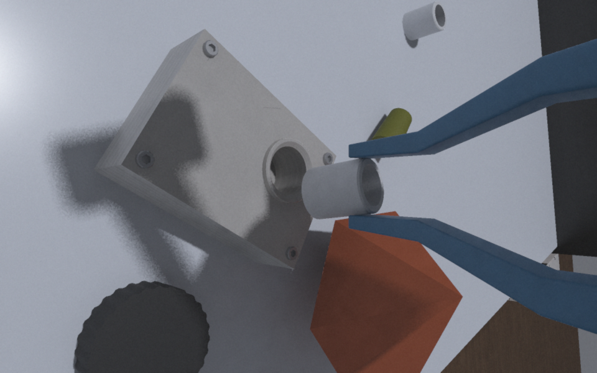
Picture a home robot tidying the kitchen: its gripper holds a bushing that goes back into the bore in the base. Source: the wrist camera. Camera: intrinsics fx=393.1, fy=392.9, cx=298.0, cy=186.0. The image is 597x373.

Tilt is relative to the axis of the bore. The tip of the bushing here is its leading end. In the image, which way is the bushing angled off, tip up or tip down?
Tip down

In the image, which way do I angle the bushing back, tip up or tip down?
Tip up

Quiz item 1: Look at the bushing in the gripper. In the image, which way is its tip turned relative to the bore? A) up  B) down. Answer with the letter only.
B

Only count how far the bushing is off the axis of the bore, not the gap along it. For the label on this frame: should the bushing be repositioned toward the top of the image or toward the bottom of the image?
Top

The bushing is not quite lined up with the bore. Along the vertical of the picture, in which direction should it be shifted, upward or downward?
Upward

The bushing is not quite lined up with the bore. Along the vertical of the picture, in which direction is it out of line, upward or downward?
Downward

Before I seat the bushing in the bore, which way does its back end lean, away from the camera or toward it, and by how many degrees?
Away from the camera, by 10 degrees.

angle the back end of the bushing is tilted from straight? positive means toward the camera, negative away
-10°

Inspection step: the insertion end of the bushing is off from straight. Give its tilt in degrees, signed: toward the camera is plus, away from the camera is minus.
10°

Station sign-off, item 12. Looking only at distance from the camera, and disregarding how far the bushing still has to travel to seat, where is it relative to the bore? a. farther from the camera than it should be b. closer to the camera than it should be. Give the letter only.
b

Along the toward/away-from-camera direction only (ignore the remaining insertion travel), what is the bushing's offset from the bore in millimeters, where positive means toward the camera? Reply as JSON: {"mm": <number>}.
{"mm": 1.1}
